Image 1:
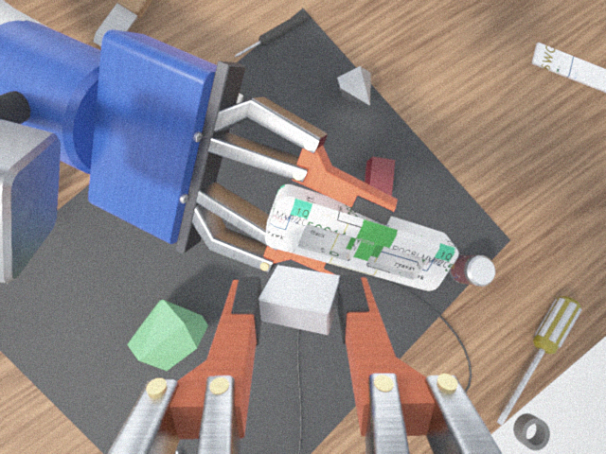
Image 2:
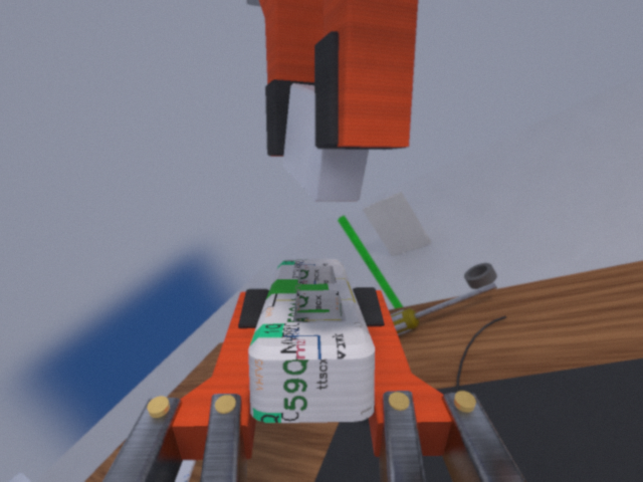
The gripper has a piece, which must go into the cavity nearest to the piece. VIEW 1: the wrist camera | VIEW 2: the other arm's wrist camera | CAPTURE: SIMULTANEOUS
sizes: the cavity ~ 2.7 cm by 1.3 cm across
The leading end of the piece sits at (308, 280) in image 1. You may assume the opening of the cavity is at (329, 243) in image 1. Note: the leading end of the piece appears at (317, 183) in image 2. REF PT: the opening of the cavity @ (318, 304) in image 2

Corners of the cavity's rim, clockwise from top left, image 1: (306, 223), (361, 239), (350, 262), (296, 246)
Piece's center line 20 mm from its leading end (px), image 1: (292, 317)
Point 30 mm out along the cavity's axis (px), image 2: (317, 194)
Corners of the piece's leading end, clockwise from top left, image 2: (285, 168), (318, 169), (356, 201), (316, 201)
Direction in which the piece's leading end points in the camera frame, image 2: [-0.13, 0.89, 0.43]
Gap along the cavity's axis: 33.2 mm
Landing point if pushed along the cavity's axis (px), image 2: (318, 320)
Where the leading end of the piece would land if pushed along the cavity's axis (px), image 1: (305, 235)
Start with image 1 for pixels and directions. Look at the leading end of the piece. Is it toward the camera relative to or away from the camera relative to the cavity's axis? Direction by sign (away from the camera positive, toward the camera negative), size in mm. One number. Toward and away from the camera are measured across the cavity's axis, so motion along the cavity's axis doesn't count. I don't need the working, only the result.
-5.6
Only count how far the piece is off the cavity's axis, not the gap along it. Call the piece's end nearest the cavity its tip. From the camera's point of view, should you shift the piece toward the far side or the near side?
The far side
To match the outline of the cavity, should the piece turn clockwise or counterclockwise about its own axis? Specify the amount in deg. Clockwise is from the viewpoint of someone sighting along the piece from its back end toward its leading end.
Clockwise, 20 degrees
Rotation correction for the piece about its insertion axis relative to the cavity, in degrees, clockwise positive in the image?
+20
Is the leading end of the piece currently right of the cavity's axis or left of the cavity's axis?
Left
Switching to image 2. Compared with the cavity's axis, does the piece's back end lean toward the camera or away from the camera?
Toward
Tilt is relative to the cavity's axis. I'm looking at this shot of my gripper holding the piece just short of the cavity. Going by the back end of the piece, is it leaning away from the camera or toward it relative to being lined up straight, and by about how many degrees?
Toward the camera, 17°
